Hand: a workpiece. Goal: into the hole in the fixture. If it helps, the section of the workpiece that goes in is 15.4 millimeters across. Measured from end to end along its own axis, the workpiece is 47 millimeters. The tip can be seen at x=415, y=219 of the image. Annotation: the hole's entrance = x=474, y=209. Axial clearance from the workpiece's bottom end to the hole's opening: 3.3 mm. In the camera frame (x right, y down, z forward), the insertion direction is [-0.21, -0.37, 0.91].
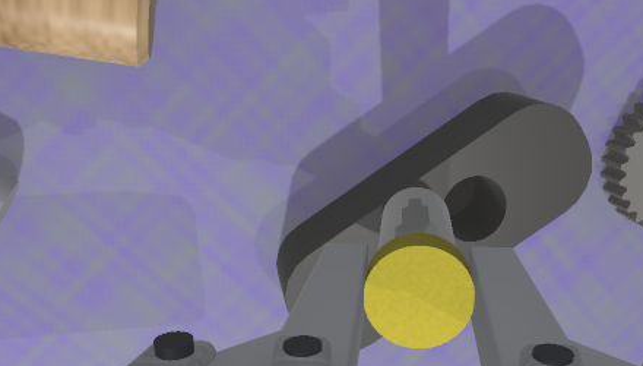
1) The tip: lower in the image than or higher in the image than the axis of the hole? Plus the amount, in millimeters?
0.4 mm lower
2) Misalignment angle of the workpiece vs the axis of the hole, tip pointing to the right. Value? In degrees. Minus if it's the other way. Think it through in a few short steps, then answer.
Tip at x=415, y=219
30 mm back along its center line: x=417, y=264
If it were straight, that would be at x=460, y=265
The difference has a component of 41.1 px to the left
At about 5.09 px/mm, that's 41.1 / 5.09 = 8.1 mm
Its tail end leans asin(8.1 / 30) = 16° that way, so its tip points to the right
So: +16
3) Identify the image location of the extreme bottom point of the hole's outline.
x=472, y=241
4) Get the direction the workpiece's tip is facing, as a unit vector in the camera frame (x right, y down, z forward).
[0.07, -0.36, 0.93]
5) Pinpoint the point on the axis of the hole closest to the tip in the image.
x=479, y=213
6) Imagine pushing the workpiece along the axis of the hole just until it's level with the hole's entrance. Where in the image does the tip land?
x=411, y=215
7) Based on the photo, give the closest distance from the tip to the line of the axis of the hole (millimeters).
15.5
